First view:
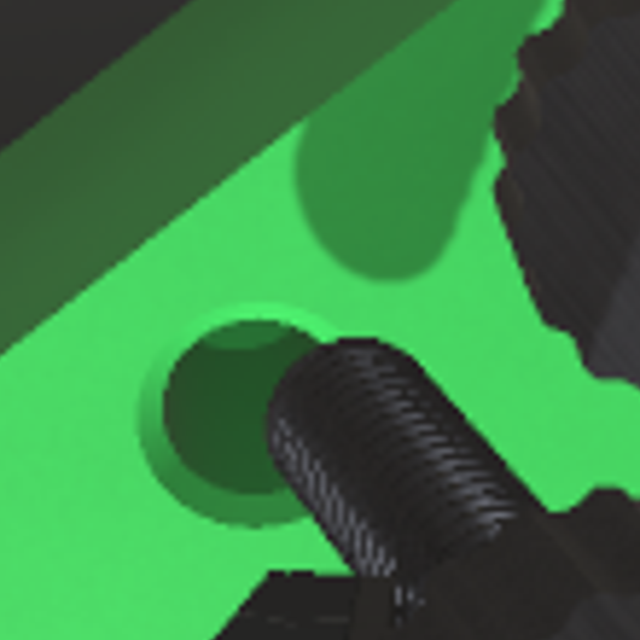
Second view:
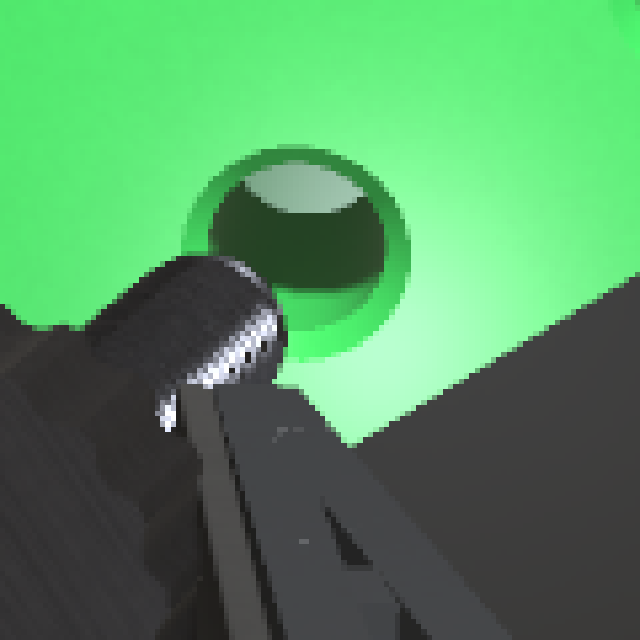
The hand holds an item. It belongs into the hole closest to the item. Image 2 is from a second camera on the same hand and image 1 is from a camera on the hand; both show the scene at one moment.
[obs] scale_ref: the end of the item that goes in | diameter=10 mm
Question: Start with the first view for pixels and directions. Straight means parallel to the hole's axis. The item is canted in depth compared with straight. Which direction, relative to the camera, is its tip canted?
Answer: Toward the camera

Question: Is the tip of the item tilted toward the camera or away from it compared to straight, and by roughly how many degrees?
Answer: Toward the camera, 4°

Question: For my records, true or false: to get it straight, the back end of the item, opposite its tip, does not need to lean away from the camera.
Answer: True

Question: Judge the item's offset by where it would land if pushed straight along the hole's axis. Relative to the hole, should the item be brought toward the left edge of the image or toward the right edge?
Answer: It should be brought toward the left edge.

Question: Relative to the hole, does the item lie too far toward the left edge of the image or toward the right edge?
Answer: It lies too far toward the right edge.

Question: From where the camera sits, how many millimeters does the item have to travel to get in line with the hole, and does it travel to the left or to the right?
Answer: 5.0 mm, to the left

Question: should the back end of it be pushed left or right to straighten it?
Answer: left

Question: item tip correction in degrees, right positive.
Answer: 13

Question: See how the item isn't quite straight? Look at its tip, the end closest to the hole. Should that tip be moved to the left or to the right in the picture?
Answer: Right

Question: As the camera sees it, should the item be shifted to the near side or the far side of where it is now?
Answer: the far side

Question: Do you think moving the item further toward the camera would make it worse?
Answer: Yes

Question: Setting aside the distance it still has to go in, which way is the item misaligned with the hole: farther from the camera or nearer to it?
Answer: Nearer
